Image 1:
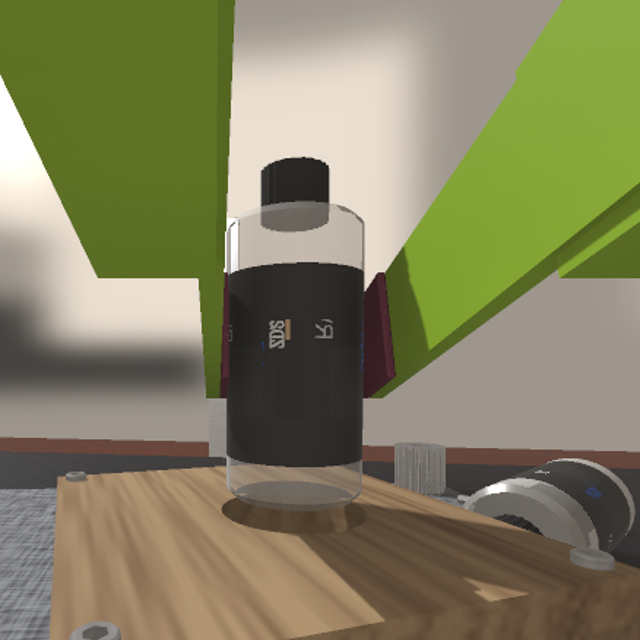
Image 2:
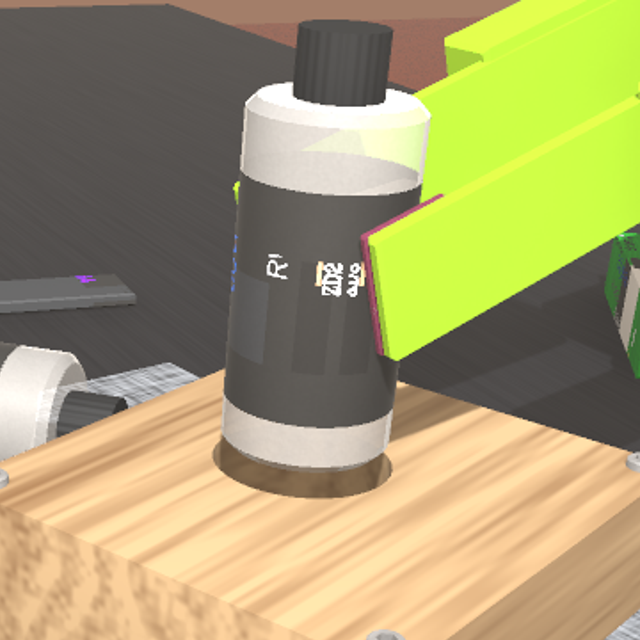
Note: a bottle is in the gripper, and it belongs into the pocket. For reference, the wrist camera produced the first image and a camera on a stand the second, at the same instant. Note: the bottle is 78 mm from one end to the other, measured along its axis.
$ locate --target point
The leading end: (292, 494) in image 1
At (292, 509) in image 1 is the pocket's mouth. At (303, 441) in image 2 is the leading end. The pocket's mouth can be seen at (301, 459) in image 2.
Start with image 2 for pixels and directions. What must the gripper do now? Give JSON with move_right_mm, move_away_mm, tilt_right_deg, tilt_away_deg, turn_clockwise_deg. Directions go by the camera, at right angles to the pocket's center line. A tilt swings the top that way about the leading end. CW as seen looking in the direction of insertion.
{"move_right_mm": 0.1, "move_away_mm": 0.1, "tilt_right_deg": 0, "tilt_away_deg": 0, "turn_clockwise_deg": 0}
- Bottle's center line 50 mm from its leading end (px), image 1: (293, 290)
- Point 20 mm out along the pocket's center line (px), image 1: (293, 428)
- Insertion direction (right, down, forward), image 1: [0.00, 1.00, 0.04]
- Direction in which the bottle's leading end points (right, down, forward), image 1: [0.00, 1.00, 0.04]
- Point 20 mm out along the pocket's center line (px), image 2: (311, 364)
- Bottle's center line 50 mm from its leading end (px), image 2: (329, 188)
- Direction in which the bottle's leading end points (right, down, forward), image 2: [-0.04, 0.89, 0.45]
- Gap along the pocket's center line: 3.9 mm
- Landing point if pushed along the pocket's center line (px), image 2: (301, 459)
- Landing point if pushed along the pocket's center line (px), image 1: (292, 509)
